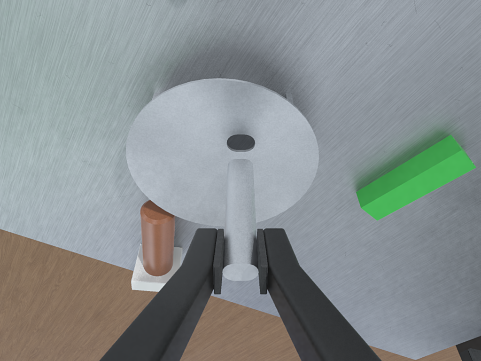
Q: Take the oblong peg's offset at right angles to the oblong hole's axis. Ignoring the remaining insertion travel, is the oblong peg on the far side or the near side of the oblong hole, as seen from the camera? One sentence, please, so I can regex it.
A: It is on the far side.

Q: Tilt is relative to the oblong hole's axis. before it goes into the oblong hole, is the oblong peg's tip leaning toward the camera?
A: no

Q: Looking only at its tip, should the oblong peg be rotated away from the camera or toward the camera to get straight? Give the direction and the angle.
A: Toward the camera, 7°
